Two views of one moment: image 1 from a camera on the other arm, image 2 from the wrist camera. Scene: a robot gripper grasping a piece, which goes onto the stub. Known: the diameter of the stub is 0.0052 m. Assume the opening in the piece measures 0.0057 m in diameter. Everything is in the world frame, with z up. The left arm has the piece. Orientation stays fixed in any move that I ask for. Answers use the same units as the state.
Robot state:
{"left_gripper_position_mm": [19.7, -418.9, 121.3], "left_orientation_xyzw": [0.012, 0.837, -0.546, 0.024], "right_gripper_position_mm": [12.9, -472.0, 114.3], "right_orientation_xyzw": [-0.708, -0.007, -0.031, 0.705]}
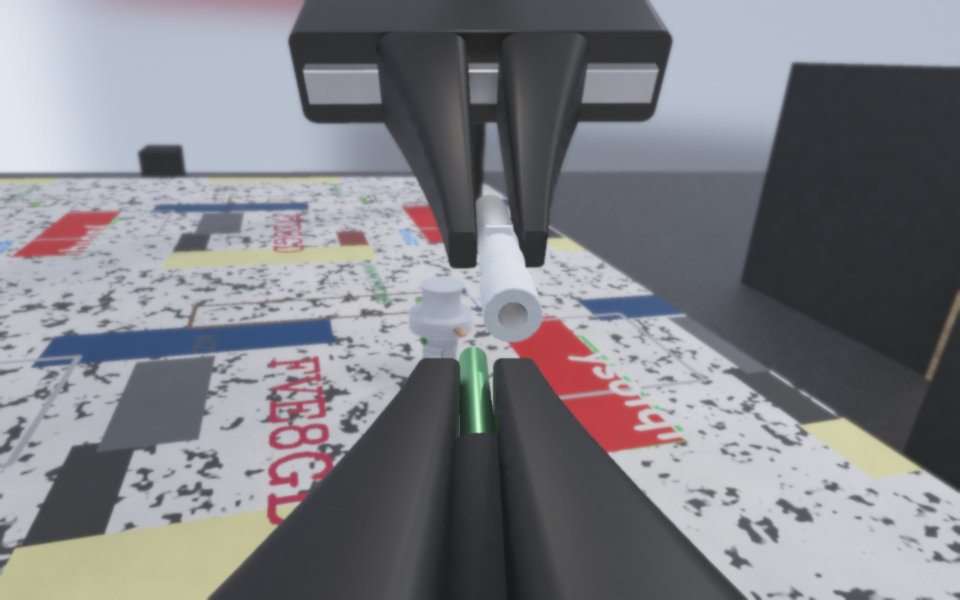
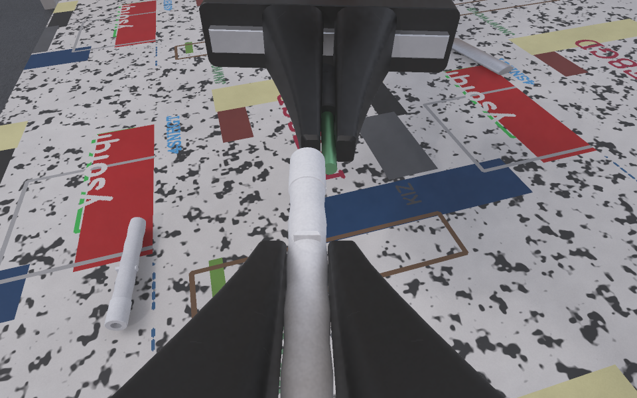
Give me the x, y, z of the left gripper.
[19.7, -418.9, 121.3]
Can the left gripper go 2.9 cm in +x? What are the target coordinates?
[48.7, -418.9, 121.3]
